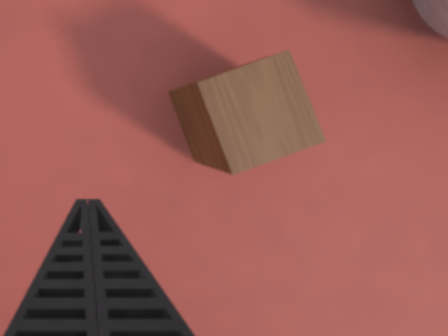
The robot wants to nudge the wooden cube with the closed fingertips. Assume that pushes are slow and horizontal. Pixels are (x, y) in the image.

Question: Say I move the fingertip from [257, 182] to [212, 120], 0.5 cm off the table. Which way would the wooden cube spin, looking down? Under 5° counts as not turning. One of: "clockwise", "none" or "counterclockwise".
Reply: clockwise
